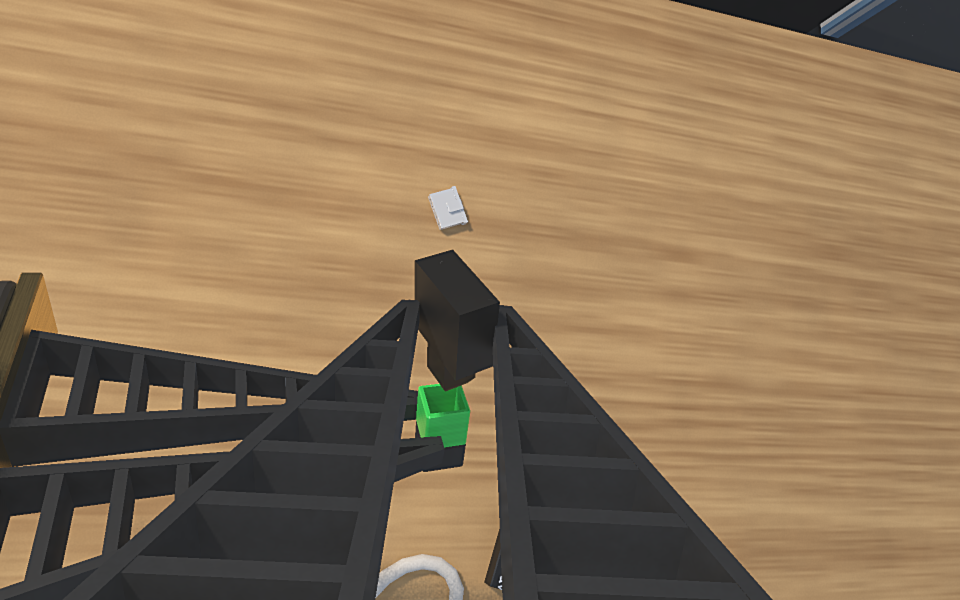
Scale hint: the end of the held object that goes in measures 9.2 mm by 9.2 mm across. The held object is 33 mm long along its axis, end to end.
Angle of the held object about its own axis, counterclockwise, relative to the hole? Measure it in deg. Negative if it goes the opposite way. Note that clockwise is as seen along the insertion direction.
15
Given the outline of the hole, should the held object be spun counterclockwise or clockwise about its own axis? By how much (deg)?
clockwise, 15°
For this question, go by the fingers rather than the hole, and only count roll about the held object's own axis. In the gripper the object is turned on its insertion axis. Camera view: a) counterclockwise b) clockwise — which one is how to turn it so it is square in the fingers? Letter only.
b
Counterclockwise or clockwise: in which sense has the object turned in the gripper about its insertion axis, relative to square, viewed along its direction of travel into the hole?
Counterclockwise
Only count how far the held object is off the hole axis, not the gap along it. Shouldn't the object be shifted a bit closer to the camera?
No
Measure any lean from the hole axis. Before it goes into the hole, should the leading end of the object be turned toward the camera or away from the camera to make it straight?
toward
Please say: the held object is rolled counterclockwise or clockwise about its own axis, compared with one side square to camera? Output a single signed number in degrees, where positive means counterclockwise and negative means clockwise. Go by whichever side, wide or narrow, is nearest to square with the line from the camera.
31
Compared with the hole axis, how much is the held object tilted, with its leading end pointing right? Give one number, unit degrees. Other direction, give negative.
2
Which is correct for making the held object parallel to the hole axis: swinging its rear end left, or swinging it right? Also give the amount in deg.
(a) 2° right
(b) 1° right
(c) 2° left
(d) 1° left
a
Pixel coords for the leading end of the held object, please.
[450, 378]
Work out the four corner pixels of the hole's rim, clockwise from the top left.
[423, 387], [457, 383], [465, 409], [430, 413]
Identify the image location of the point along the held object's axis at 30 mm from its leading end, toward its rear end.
[455, 289]
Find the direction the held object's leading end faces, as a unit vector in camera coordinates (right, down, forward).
[-0.07, 0.76, 0.64]
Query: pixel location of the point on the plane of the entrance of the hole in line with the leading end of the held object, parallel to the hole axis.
[447, 409]
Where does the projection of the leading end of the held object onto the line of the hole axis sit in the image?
[447, 368]
